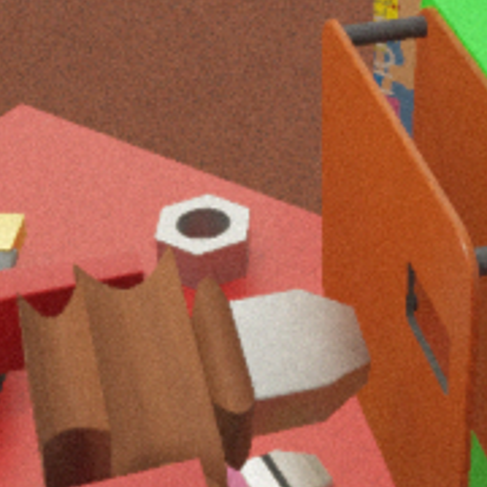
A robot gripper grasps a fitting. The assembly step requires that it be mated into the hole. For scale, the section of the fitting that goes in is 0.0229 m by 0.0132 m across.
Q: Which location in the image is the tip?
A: (360, 344)
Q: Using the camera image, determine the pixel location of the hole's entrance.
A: (427, 326)
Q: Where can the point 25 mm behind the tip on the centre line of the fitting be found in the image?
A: (233, 370)
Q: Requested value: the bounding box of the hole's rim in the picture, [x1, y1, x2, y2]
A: [405, 258, 450, 398]
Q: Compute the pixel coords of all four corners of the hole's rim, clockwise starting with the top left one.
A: (407, 258), (450, 337), (447, 398), (405, 317)
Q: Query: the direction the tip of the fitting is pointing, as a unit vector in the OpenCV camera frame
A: [0.94, -0.13, 0.32]
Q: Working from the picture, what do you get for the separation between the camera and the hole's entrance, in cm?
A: 28.6 cm
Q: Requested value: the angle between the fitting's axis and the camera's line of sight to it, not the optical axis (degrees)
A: 77
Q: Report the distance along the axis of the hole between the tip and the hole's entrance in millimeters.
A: 10.4 mm
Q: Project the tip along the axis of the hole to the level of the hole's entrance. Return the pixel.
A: (410, 334)
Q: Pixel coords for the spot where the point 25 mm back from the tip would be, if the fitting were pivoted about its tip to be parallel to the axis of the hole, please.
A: (233, 370)
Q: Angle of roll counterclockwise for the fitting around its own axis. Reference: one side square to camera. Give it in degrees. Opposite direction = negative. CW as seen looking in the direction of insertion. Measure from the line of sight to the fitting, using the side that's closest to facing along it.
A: 34
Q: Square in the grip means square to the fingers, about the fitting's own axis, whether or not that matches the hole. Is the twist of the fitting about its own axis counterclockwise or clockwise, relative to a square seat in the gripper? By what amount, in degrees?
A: 15 deg clockwise
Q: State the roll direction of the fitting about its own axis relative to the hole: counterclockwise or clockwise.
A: clockwise
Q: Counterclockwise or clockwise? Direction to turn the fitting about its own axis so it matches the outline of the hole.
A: counterclockwise
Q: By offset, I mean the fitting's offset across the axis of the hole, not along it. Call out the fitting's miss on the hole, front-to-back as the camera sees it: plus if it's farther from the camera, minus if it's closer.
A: +12.9 mm
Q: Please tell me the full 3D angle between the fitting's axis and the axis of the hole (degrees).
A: 0
